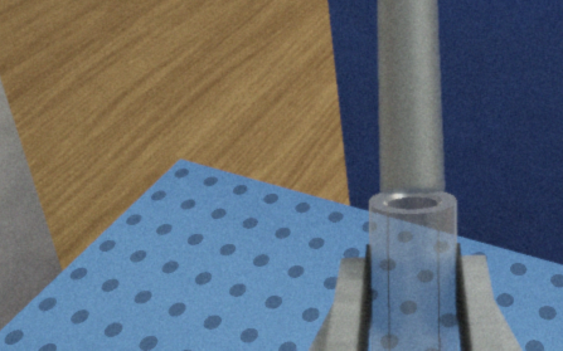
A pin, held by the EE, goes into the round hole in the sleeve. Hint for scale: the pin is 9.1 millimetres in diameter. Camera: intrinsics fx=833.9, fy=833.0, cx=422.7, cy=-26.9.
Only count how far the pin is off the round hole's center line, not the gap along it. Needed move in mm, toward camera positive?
-34 mm
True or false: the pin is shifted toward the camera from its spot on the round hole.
True
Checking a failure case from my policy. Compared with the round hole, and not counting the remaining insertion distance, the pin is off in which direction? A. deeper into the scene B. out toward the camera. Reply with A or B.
B
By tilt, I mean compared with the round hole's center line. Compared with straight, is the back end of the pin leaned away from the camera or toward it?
Away from the camera
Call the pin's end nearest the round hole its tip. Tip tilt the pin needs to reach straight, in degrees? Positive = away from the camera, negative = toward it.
+21°
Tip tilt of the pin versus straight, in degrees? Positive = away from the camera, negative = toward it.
-21°
